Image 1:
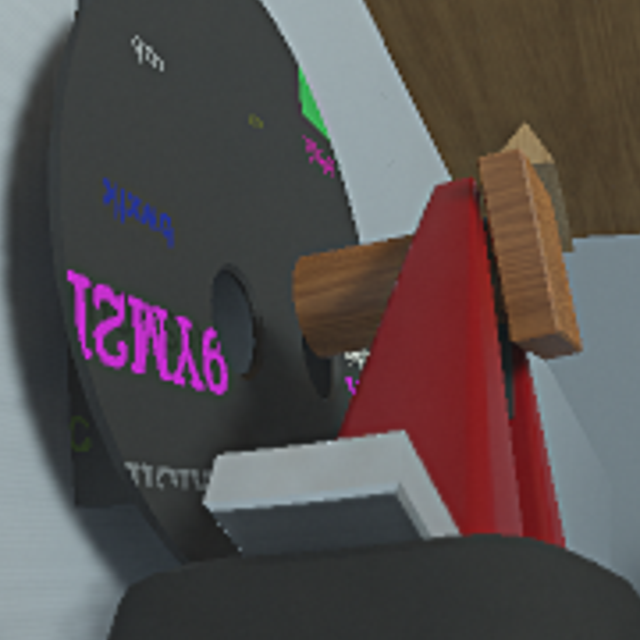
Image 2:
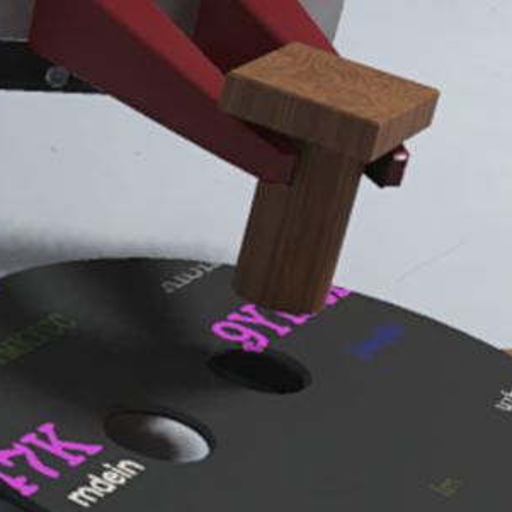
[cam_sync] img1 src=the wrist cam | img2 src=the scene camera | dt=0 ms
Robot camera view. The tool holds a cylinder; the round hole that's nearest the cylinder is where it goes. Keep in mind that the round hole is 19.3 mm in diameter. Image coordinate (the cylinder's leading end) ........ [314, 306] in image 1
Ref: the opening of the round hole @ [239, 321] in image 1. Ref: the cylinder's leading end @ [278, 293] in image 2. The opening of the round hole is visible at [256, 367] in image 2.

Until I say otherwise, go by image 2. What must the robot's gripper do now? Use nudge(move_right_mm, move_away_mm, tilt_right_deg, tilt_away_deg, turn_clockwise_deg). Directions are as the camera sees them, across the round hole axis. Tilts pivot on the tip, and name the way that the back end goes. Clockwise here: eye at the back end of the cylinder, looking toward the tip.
nudge(-0.4, -1.2, 0, 0, 0)

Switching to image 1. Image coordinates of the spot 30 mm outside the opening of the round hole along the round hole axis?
[396, 292]

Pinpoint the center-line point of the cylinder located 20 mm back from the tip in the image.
[424, 285]

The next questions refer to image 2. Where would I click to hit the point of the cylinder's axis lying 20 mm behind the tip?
[304, 195]

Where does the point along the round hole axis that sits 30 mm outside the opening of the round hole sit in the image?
[295, 223]

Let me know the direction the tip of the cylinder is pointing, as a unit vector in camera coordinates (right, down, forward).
[-0.15, 0.87, 0.46]

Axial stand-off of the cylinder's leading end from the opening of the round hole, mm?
15.3 mm

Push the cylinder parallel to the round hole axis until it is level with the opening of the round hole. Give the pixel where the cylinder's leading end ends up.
[259, 365]

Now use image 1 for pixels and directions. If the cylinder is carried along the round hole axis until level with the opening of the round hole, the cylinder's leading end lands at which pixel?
[236, 320]
